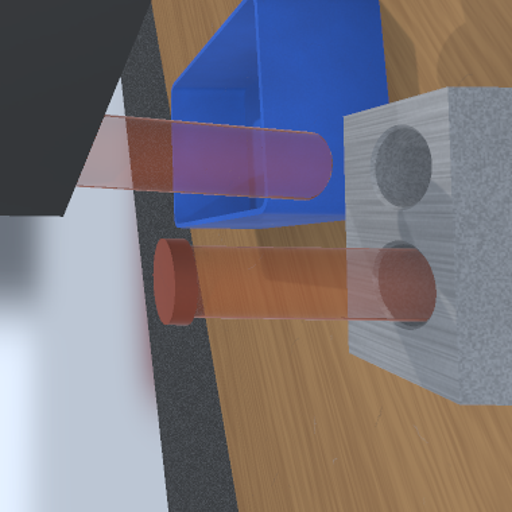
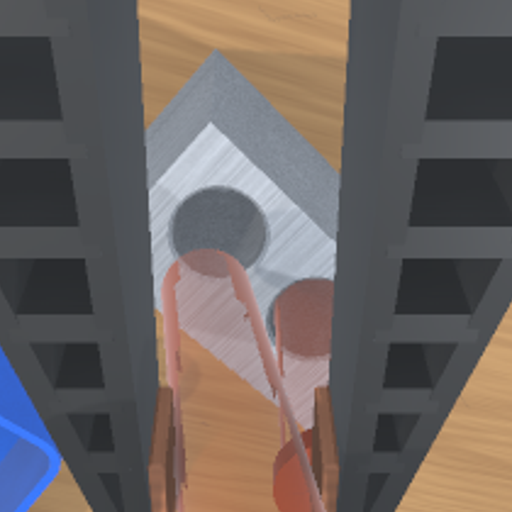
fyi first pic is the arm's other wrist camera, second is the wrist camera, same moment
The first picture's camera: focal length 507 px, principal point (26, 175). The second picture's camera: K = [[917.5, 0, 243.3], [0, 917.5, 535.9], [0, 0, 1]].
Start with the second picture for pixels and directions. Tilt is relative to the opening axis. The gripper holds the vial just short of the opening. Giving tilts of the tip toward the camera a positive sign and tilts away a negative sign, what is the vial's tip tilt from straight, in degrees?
-10°
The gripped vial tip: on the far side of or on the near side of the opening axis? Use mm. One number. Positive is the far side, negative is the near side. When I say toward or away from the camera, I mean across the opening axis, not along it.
+1.9
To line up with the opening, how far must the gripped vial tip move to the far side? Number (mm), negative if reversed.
-1.9
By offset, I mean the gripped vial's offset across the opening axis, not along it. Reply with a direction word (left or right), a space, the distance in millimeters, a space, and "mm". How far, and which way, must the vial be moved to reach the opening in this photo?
right 2.0 mm
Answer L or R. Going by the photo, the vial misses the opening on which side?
L
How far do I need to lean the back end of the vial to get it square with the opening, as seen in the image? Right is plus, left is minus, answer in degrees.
-5°
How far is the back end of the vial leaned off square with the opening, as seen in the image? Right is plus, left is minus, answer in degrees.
5°
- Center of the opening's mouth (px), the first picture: (398, 167)
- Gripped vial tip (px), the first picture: (309, 166)
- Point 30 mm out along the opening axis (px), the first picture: (277, 166)
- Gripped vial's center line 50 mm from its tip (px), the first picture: (123, 153)
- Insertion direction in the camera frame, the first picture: [1.00, 0.01, -0.01]
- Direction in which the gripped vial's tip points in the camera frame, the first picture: [0.98, 0.06, 0.17]
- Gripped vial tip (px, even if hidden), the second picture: (206, 292)
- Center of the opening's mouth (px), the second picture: (218, 236)
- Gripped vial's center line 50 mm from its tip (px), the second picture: (228, 403)
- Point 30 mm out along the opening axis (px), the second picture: (215, 308)
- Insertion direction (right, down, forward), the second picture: [0.00, -0.68, 0.73]
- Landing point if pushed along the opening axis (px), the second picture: (209, 244)
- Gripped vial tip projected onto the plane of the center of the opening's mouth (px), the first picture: (390, 167)
